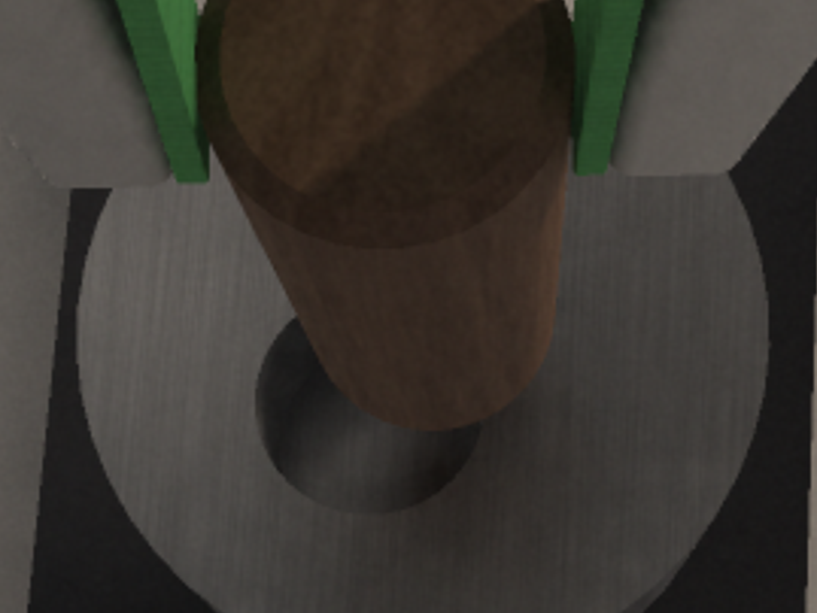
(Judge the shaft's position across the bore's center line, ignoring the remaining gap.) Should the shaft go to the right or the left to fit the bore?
It should go to the left.

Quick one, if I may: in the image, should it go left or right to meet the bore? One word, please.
left

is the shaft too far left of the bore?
no

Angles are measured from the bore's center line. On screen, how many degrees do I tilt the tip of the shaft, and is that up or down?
3°, down

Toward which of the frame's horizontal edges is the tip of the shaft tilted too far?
Toward the top edge

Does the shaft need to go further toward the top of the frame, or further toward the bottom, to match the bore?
Further toward the bottom

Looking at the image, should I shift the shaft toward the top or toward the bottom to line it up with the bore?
Shift it toward the bottom of the image.

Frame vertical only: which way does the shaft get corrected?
Toward the bottom
